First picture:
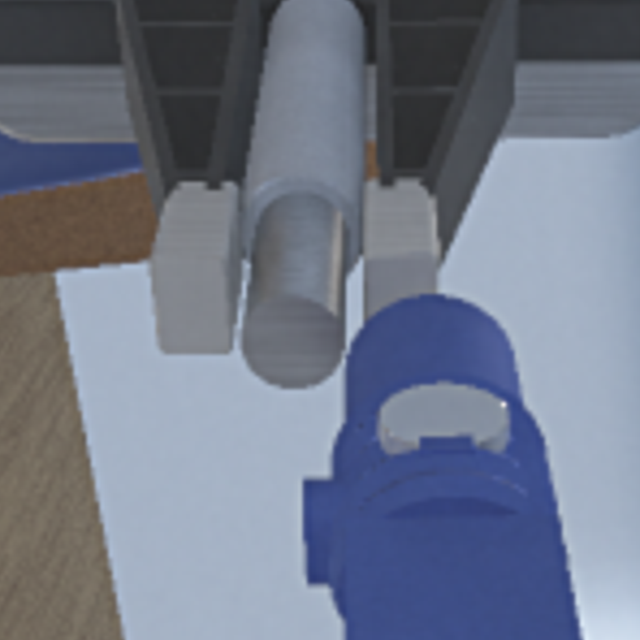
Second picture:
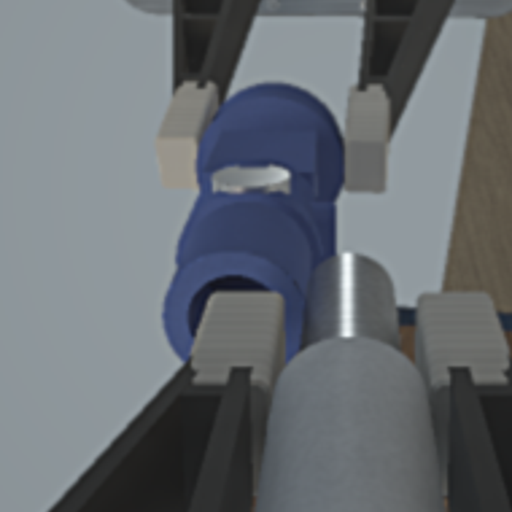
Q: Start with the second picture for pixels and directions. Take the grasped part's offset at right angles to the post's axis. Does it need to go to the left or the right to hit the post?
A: right
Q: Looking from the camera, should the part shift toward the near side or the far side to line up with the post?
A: Near side
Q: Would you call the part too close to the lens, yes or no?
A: No
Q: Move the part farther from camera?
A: No
